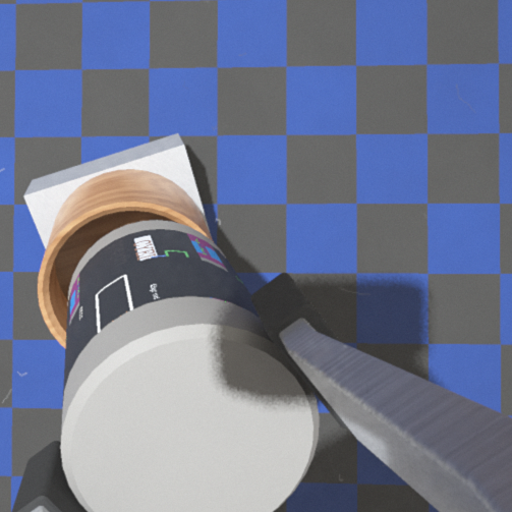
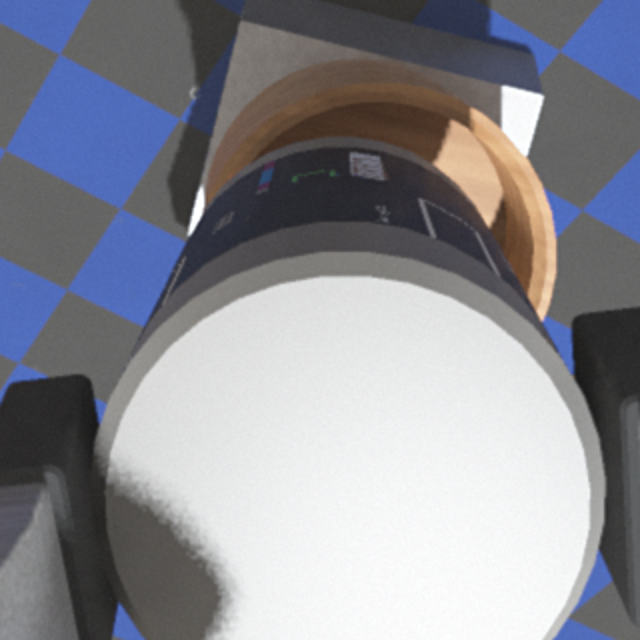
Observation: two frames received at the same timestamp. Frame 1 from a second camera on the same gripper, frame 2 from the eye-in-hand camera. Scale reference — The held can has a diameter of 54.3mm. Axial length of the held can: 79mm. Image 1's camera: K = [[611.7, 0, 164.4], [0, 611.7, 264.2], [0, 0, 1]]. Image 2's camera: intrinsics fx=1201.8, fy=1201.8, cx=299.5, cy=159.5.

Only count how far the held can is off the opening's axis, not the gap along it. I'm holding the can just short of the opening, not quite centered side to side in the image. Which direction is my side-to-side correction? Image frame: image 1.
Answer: Leftward.
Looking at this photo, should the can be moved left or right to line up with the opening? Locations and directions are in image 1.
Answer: It should be moved left.
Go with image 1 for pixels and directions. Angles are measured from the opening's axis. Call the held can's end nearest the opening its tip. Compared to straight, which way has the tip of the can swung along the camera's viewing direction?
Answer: Away from the camera
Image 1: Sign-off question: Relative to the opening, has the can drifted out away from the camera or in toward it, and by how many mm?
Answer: In toward the camera, 4.4 mm
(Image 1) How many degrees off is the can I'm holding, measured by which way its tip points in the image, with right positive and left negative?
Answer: -3°
